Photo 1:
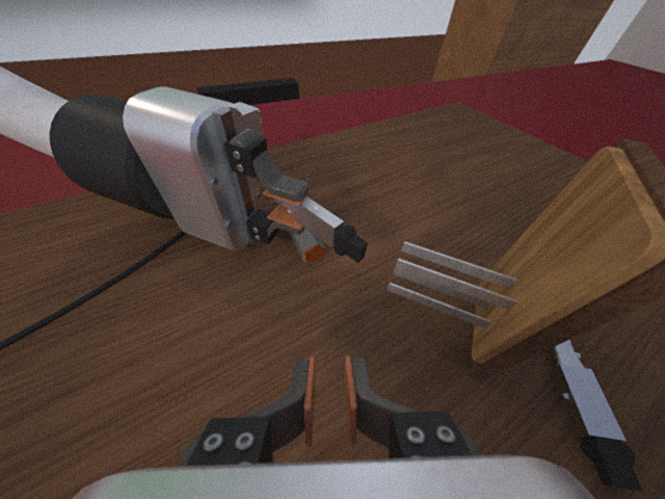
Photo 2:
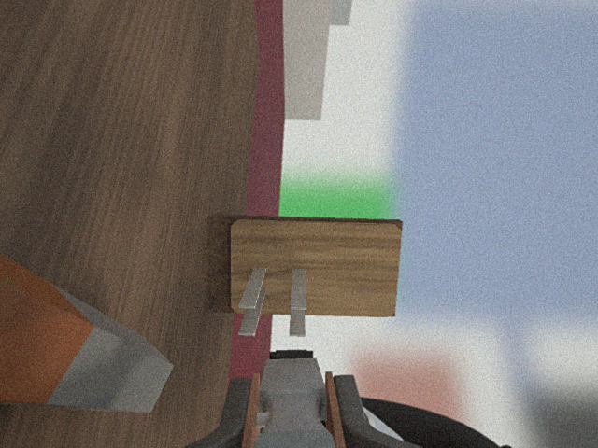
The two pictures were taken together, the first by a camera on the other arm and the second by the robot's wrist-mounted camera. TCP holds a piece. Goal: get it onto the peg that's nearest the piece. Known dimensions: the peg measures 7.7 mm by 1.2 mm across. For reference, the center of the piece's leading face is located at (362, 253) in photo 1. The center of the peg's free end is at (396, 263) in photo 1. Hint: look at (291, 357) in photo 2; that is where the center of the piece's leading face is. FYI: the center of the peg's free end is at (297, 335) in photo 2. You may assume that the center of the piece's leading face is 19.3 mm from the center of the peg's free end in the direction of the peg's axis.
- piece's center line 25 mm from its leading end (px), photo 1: (331, 230)
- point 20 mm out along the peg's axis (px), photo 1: (362, 250)
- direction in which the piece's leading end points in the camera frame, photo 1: [0.74, 0.55, -0.39]
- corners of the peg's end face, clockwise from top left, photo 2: (289, 334), (305, 334), (305, 337), (288, 336)
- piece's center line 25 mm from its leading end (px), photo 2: (291, 374)
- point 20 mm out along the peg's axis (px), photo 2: (296, 359)
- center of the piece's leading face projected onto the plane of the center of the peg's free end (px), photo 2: (292, 335)
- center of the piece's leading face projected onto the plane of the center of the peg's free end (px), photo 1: (395, 265)
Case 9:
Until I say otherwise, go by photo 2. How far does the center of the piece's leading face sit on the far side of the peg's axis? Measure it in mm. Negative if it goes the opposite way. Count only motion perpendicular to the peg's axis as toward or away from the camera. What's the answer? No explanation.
-0.3
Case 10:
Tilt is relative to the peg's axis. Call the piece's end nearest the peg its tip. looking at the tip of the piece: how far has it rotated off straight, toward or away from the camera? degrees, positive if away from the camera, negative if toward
+18.1°
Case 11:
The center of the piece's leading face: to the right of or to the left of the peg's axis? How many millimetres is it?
2.3 mm left
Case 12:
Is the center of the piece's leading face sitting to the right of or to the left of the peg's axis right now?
left
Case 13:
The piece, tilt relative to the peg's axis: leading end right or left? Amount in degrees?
1.3 degrees left
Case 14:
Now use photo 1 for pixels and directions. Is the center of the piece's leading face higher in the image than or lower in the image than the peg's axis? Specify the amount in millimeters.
1.2 mm lower
